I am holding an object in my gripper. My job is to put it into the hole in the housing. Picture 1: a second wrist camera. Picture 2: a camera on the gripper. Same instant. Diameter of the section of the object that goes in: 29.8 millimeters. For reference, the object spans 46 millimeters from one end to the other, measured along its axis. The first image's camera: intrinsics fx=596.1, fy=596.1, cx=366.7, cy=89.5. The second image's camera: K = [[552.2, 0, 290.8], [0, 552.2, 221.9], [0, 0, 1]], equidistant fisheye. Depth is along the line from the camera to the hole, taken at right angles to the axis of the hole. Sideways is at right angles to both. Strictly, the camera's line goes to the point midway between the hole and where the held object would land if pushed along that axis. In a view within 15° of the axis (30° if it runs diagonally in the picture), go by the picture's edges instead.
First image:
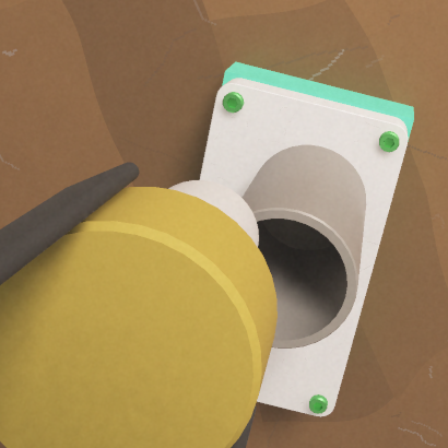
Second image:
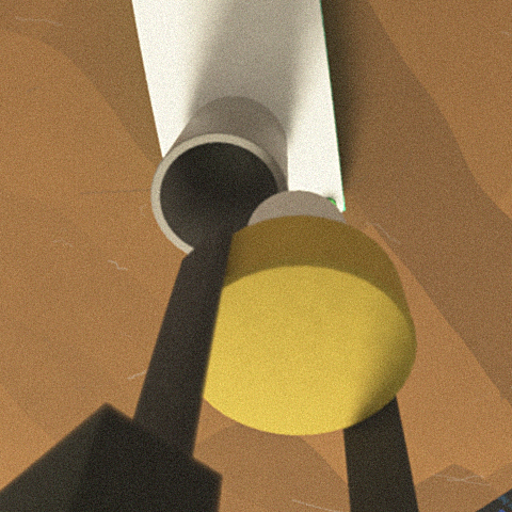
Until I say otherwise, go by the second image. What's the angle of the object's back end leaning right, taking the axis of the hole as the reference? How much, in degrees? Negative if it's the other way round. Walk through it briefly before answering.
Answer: Tip at x=297, y=236
30 mm back along its center line: x=298, y=308
If it were straight, that would be at x=301, y=300
The difference has a component of 1.3 px left
At about 5.04 px/mm, that's 1.3 / 5.04 = 0.3 mm
Its back end leans asin(0.3 / 30) = 1° that way, so its tip points right
Answer: -1
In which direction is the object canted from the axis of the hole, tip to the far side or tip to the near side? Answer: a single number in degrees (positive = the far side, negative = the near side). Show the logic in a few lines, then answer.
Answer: Tip at x=297, y=236
30 mm back along its center line: x=298, y=308
If it were straight, that would be at x=301, y=300
The difference has a component of 8.5 px to the far side
At about 4.29 px/mm, that's 8.5 / 4.29 = 2.0 mm
Its back end leans asin(2.0 / 30) = 4° that way, so its tip points to the near side
Answer: -4
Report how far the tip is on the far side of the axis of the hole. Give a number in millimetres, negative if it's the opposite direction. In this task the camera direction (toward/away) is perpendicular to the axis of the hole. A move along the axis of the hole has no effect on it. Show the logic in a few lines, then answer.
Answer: The second image: tip at x=297, y=236, hole at x=219, y=200
The first image: tip at x=201, y=235, hole at x=280, y=280
Let g be the gap along the axis, d the offset away from the second image's camera, and s the offset to the right in the second image
s ≈ 20.3 mm
In the second image it looks 3.1 mm out along the axis: 0.38 g + 0.91 d - 0.18 s = 3.1
In the first image it looks -3.5 mm out along the axis: 0.52 g - 0.84 d - 0.14 s = -3.5
Solving: g = 6.4 mm, d = 4.7 mm
Answer: 4.7
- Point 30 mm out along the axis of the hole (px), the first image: x=250, y=367
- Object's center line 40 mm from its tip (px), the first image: x=126, y=342
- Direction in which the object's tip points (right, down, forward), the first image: [0.00, -0.15, 0.99]
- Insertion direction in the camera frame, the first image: [0.04, -0.21, 0.98]
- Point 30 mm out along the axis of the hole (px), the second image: x=203, y=254
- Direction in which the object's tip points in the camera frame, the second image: [0.00, -0.46, 0.89]
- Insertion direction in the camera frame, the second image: [-0.02, -0.40, 0.92]
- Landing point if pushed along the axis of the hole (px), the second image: x=296, y=225
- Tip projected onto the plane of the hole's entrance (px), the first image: x=209, y=223
